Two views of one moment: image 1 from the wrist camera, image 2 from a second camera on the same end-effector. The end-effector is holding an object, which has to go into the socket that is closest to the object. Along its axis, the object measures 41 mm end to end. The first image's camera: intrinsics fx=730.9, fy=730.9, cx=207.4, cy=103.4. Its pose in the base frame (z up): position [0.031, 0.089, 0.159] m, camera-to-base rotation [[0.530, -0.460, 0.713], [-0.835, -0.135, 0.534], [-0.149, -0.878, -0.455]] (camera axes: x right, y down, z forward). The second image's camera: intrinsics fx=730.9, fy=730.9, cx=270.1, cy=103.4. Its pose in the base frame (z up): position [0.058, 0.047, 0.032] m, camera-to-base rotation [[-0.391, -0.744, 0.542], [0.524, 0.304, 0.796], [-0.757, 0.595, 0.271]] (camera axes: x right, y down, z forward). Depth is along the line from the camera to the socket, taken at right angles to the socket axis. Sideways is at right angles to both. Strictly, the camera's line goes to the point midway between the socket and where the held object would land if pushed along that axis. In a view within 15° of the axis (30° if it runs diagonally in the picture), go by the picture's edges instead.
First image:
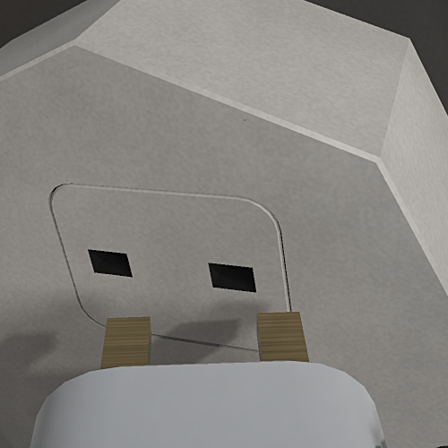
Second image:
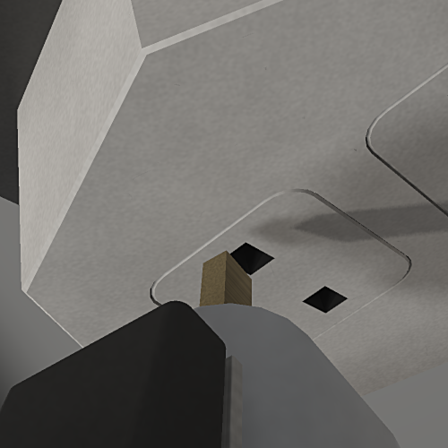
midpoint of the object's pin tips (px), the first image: (203, 322)
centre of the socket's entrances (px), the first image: (169, 270)
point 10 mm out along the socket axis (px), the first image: (145, 313)
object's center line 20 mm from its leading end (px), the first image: (207, 438)
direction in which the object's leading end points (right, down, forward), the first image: [-0.03, -0.45, 0.89]
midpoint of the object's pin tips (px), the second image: (270, 317)
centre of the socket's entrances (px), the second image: (289, 280)
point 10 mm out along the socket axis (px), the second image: (306, 333)
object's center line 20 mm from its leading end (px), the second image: (274, 432)
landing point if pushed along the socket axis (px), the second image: (253, 261)
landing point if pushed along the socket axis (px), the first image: (224, 276)
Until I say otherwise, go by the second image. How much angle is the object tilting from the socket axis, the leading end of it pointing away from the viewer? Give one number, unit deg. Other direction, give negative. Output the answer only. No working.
18
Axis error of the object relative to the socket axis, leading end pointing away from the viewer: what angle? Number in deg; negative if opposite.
18
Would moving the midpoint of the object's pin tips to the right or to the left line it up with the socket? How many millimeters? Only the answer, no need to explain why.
right, 5 mm
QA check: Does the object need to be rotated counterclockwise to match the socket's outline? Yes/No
Yes
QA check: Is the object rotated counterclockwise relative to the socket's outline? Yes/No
No
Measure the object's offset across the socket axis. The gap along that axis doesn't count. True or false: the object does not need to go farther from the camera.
False
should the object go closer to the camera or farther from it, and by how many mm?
farther from the camera, 9 mm
